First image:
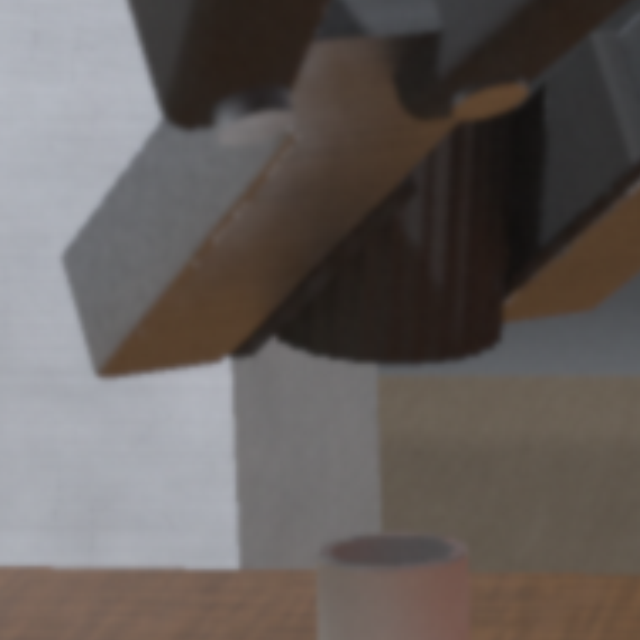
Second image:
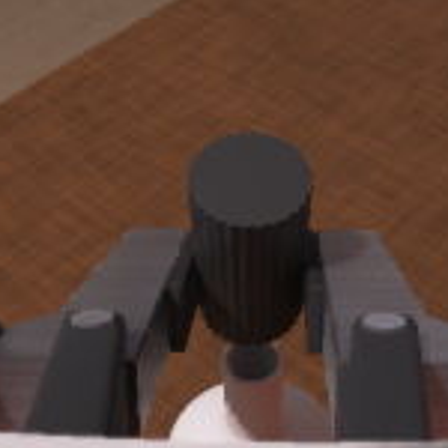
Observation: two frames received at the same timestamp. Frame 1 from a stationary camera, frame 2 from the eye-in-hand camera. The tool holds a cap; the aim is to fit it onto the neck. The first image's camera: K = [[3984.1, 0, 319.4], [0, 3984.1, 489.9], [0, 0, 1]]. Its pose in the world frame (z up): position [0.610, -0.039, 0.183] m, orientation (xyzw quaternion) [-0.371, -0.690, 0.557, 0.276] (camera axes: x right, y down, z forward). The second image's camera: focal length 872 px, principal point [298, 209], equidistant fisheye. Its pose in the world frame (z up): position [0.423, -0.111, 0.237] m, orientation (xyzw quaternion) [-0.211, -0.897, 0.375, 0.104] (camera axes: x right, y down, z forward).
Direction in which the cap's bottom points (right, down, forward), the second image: [-0.04, 0.62, 0.78]
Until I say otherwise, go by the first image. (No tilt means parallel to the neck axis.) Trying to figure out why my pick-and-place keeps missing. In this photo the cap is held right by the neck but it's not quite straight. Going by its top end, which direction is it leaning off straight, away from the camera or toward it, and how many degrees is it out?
Toward the camera, 6°
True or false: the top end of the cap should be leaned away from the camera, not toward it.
True
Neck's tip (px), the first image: [392, 550]
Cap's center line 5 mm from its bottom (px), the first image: [387, 260]
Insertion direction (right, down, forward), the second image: [-0.03, 0.72, 0.70]
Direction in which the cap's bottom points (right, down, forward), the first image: [-0.04, 0.94, 0.33]
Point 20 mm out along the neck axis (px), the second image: [251, 283]
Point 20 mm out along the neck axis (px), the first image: [383, 266]
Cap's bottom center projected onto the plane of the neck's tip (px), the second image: [252, 359]
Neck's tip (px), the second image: [252, 359]
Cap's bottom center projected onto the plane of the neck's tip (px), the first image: [390, 550]
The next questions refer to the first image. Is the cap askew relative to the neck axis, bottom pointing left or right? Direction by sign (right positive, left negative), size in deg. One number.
-4
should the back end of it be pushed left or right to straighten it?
left
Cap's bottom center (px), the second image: [250, 301]
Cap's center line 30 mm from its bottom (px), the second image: [249, 177]
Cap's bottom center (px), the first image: [384, 330]
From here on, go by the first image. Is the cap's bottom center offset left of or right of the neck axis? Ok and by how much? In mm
Left, 0.1 mm
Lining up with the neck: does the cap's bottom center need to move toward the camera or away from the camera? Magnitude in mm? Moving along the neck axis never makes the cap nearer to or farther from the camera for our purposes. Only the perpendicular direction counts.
Away, 0.1 mm
